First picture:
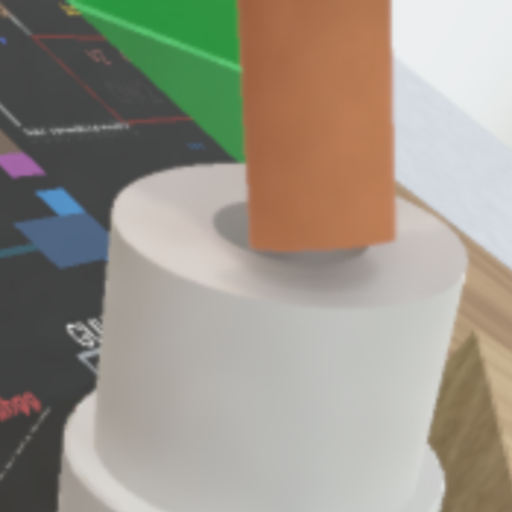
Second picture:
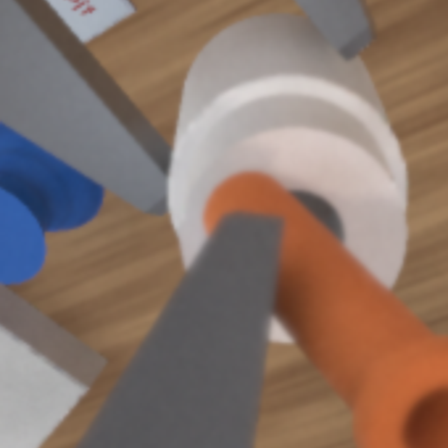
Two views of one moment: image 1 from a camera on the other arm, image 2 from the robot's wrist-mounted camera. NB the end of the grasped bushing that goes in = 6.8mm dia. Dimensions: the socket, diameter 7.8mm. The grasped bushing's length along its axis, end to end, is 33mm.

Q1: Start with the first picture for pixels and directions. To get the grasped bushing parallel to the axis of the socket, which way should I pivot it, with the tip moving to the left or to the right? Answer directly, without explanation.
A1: left
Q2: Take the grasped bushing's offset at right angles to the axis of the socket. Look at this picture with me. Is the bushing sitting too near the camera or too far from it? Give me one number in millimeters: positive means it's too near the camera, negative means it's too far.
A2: +4 mm
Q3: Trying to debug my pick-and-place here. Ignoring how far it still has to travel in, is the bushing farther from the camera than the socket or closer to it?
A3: Closer
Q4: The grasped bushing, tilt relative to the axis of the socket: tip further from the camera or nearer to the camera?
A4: nearer
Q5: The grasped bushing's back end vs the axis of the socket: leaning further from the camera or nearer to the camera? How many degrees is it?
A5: further, 16°
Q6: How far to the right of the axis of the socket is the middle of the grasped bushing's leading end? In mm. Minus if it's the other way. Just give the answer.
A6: 2
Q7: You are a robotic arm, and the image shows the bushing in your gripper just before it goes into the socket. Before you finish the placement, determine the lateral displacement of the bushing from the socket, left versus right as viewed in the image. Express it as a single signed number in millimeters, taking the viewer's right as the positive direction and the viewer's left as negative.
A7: +2 mm
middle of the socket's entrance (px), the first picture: (291, 230)
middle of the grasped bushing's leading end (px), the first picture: (322, 242)
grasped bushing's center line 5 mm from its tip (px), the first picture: (318, 128)
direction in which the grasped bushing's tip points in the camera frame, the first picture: [0.06, 0.94, 0.35]
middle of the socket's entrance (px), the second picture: (294, 237)
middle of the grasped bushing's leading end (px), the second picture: (246, 212)
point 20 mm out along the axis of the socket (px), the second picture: (306, 334)
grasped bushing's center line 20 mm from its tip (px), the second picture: (350, 326)
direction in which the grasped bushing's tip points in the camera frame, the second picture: [-0.44, -0.34, 0.83]
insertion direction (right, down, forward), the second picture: [-0.13, -0.27, 0.96]
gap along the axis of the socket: 1 mm
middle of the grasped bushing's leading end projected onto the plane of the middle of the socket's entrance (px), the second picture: (245, 207)
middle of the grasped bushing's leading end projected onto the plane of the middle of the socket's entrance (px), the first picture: (318, 269)
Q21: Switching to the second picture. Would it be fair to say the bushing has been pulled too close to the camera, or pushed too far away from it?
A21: pulled
